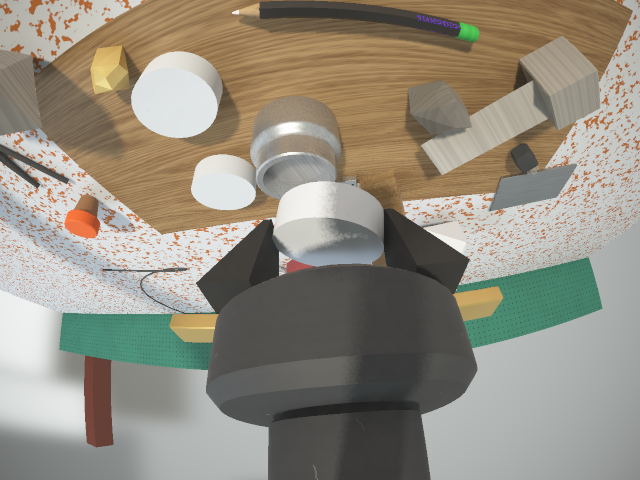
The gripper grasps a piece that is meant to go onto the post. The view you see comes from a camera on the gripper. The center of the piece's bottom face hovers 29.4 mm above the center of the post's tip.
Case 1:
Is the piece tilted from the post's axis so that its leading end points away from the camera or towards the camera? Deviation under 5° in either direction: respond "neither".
neither
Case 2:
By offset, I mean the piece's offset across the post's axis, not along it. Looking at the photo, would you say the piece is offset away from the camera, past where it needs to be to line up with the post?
No
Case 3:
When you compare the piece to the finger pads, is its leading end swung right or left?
right
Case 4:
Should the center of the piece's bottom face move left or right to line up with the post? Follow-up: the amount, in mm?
15.8 mm left
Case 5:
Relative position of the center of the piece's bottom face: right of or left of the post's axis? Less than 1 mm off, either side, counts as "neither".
right
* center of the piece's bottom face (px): (331, 214)
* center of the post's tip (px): (296, 180)
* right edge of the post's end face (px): (335, 178)
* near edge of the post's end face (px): (293, 154)
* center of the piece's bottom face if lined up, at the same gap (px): (298, 229)
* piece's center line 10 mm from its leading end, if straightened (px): (332, 234)
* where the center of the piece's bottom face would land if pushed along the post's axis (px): (326, 163)
